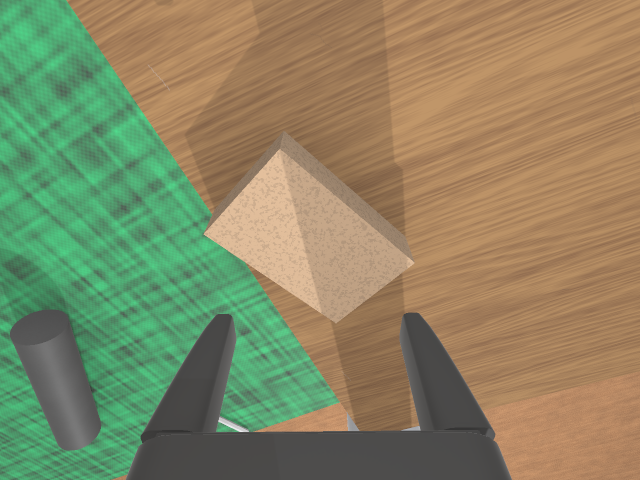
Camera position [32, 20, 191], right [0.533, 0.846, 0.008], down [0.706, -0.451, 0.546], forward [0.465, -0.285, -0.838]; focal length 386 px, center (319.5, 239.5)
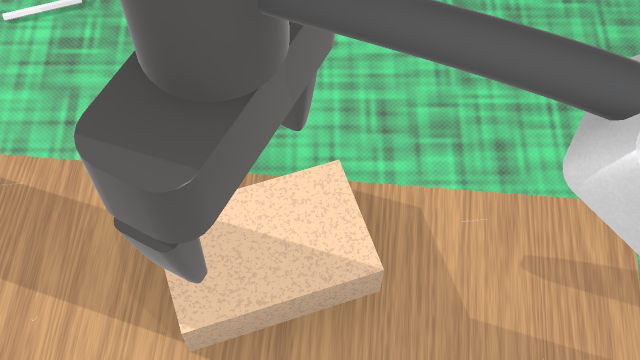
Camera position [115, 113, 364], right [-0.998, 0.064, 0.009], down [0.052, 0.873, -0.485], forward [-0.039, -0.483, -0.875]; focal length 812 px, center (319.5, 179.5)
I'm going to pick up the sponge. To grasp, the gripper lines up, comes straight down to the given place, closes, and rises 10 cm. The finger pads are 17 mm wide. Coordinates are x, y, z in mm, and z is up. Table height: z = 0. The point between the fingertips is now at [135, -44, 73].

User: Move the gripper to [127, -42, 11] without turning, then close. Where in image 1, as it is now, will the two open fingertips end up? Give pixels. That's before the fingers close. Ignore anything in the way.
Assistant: [248, 234] and [377, 233]

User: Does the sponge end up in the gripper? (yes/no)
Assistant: no
